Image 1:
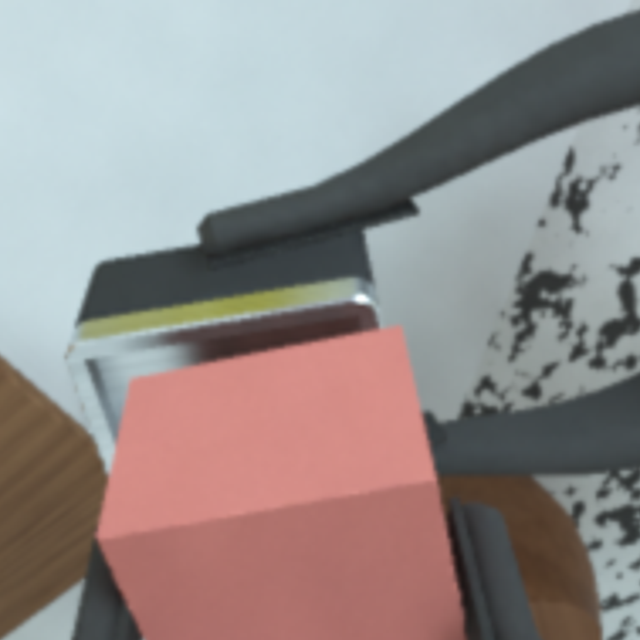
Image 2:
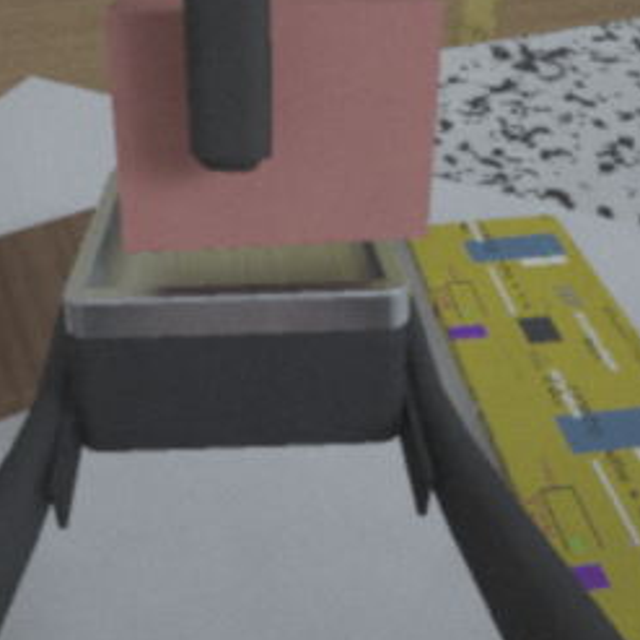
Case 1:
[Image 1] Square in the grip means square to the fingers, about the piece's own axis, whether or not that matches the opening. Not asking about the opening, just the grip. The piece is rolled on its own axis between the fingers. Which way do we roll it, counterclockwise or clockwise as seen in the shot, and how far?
Clockwise, 11°
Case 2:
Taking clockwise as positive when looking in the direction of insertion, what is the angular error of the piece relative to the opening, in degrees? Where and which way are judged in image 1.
-3°
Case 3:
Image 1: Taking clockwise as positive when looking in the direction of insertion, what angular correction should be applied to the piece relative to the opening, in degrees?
3°
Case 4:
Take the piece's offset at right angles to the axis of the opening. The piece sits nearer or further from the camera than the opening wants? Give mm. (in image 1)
Nearer, 5.1 mm.
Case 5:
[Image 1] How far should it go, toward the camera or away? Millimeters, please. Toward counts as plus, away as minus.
-5.1 mm
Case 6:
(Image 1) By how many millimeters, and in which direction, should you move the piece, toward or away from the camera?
5.1 mm away from the camera
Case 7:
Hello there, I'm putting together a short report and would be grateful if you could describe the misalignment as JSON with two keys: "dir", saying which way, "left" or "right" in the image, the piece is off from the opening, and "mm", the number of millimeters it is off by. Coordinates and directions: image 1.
{"dir": "right", "mm": 6.2}
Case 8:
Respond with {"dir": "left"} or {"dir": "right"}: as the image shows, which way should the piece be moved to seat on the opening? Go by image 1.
{"dir": "left"}
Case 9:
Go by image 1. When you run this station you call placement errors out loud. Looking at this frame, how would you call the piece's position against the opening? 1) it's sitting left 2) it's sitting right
2
